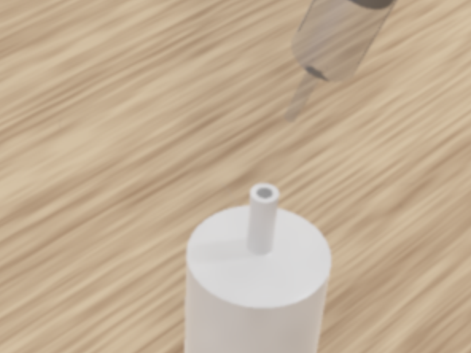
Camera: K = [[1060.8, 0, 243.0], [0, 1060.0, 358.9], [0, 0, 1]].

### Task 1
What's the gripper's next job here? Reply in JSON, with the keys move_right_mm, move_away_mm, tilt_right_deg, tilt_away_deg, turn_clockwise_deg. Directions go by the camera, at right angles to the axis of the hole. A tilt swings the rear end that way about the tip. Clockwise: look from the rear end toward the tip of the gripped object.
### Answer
{"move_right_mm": -4.2, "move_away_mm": 2.2, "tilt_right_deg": -17, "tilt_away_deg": 8, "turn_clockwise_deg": 0}
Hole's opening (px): (264, 192)
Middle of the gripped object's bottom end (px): (289, 117)
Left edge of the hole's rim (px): (256, 192)
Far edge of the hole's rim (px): (265, 187)
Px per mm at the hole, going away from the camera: 2.7
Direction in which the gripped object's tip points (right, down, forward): [-0.33, 0.48, 0.81]
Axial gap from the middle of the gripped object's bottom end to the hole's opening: 25.3 mm
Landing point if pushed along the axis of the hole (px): (280, 200)
